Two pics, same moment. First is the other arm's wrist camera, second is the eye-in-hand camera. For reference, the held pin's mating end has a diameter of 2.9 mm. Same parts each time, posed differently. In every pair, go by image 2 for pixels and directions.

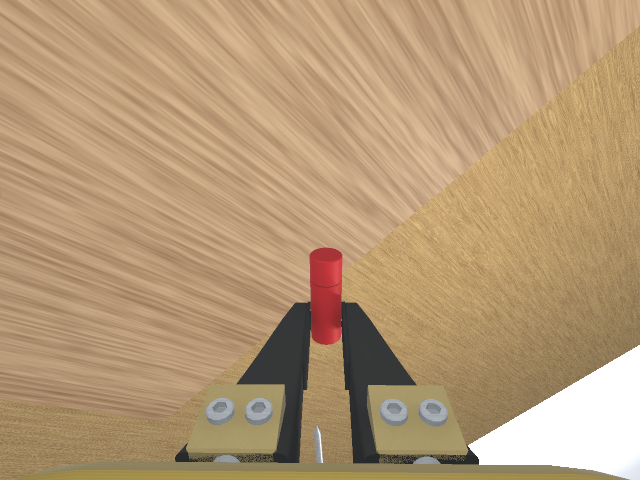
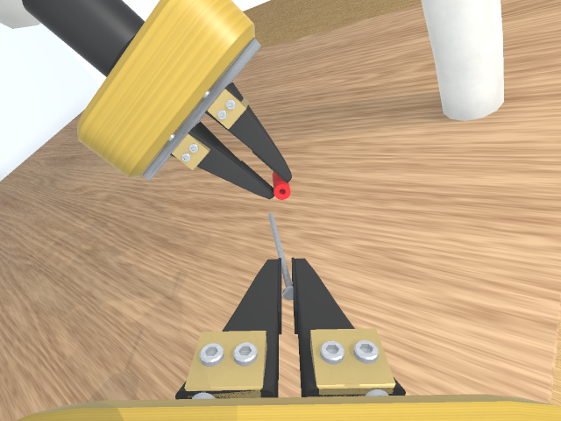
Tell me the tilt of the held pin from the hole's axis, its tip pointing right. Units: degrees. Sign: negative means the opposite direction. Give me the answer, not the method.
-5
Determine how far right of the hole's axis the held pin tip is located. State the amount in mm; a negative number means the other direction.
-9.3
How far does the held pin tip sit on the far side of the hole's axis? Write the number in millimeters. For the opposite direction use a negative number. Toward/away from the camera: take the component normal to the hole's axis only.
-4.8
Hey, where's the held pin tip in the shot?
[270, 212]
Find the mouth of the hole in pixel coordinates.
[282, 192]
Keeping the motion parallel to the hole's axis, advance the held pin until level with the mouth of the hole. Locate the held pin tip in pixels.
[268, 187]
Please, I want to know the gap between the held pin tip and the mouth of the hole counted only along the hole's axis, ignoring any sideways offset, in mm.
39.9 mm

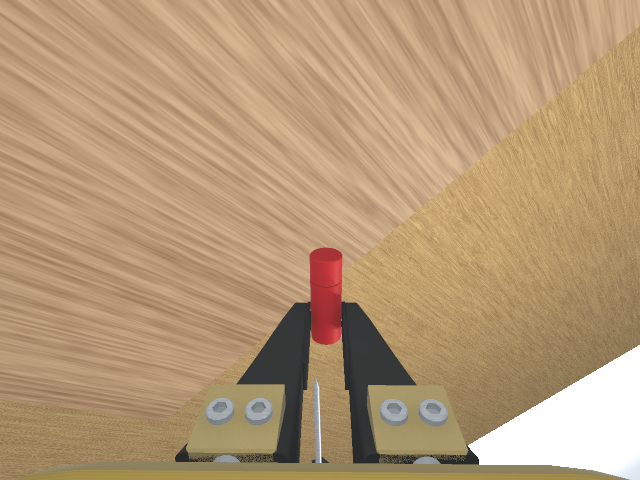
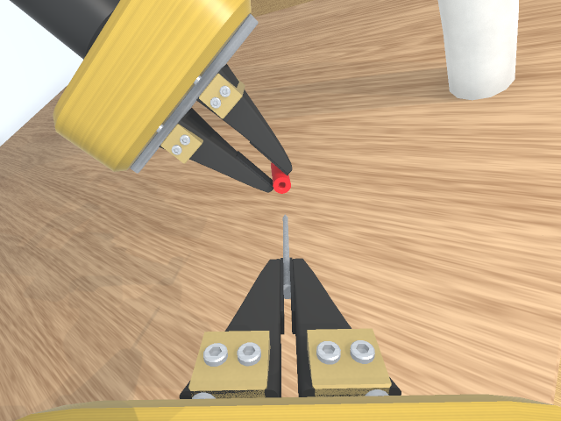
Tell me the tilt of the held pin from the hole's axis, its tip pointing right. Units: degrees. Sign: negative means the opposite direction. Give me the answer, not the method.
3
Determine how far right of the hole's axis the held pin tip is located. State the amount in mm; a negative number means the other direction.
-1.1
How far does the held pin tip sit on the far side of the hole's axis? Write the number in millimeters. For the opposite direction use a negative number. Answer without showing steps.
5.9
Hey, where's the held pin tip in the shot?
[285, 214]
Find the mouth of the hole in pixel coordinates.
[282, 185]
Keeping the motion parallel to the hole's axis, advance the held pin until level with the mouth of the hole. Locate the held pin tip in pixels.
[281, 193]
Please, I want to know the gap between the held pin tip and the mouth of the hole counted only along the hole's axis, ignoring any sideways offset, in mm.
27.2 mm
